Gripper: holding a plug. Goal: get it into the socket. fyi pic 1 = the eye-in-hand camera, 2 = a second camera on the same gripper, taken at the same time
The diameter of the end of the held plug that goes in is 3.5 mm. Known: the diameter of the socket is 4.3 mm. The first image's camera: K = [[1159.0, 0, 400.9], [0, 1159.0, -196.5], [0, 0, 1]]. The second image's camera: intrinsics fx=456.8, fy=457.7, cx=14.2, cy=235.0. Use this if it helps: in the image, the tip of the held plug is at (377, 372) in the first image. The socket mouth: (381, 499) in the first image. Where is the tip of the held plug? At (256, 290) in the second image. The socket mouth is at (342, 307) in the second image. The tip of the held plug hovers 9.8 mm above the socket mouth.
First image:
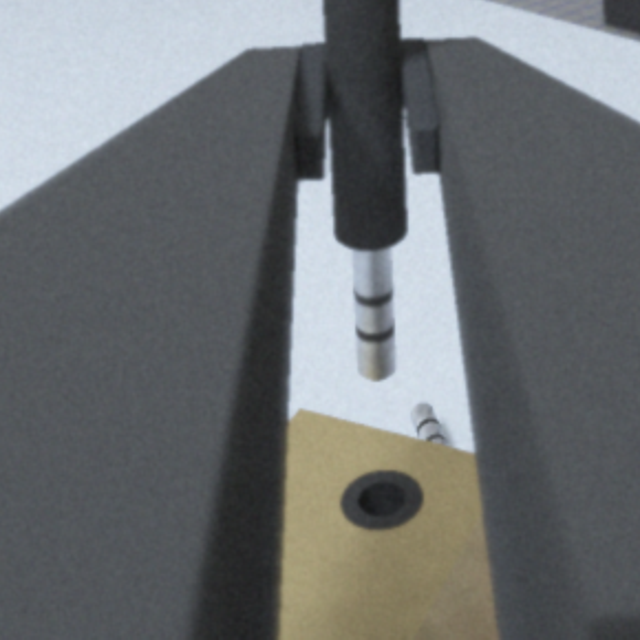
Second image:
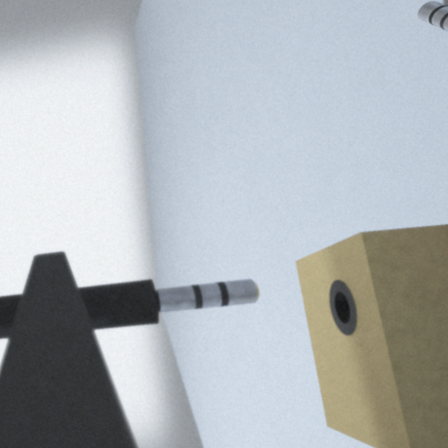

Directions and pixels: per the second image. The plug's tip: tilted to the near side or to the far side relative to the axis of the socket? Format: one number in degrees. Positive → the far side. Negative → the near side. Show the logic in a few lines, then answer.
Tip at (256, 290)
30 mm back along its center line: (46, 312)
If it were straight, that would be at (46, 304)
The difference has a component of 2.1 px to the near side
At about 1.06 px/mm, that's 2.1 / 1.06 = 2.0 mm
Its rear end leans asin(2.0 / 30) = 4° that way, so its tip points to the far side
Final answer: 4
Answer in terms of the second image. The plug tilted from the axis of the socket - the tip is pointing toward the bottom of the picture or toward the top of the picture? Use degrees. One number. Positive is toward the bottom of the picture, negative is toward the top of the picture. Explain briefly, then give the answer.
Tip at (256, 290)
30 mm back along its center line: (46, 312)
If it were straight, that would be at (46, 304)
The difference has a component of 7.9 px toward the bottom of the picture
At about 6.62 px/mm, that's 7.9 / 6.62 = 1.2 mm
Its rear end leans asin(1.2 / 30) = 2° that way, so its tip points toward the top of the picture
Final answer: -2
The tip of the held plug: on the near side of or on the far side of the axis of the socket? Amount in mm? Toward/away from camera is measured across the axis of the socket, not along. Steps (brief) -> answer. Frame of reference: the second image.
The second image: tip at (256, 290), socket at (342, 307)
The first image: tip at (377, 372), socket at (381, 499)
Let g be the gap along the axis, d the offset away from the second image's camera, and s the offset downward in the second image
s ≈ -3.0 mm
In the second image it looks 9.6 mm out along the axis: 0.93 g + 0.38 d + 0.01 s = 9.6
In the first image it looks 0.5 mm across the axis (right is positive): -0.84 d - 0.55 s = 0.5
Solving: g = 9.8 mm, d = 1.4 mm
Final answer: far side, 1.4 mm
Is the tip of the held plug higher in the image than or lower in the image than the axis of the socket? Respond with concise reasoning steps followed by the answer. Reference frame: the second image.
Tip at (256, 290), socket at (342, 307)
Gap along the axis ≈ 9.8 mm
Pushed straight in, it lands at (333, 285)
Its miss has a component of 23.0 px toward the top of the picture
Scale that way ≈ 7.6 px/mm
Offset = 23.0 / 7.6 = 3.0 mm
Final answer: higher
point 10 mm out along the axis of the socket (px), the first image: (373, 394)
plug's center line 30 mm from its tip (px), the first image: (363, 58)
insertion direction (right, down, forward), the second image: [0.97, -0.10, -0.22]
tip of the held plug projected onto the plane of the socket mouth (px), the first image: (385, 472)
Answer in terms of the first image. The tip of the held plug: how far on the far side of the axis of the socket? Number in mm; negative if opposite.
3.3
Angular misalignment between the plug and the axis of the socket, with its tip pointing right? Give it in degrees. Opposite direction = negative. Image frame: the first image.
-2
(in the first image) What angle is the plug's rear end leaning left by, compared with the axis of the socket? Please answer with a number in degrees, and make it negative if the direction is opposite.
-2
